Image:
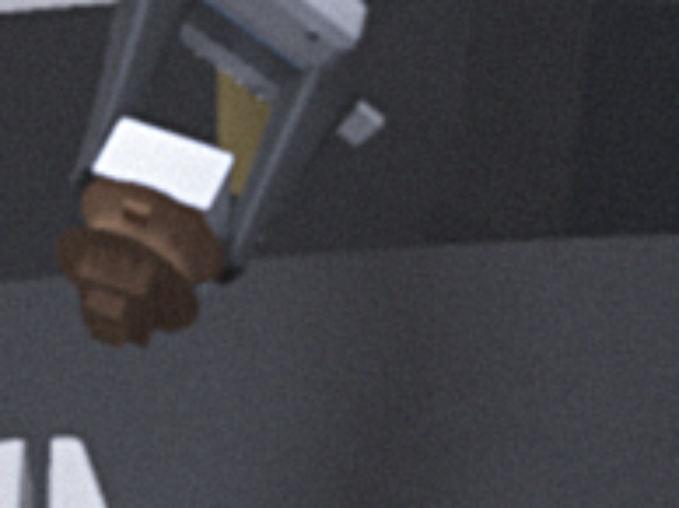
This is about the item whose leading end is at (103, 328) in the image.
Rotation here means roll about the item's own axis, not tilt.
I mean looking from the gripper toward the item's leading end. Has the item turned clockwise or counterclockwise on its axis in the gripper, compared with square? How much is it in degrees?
Clockwise, 28.3°
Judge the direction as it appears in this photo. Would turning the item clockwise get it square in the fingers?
Yes
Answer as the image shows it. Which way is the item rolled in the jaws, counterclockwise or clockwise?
Counterclockwise
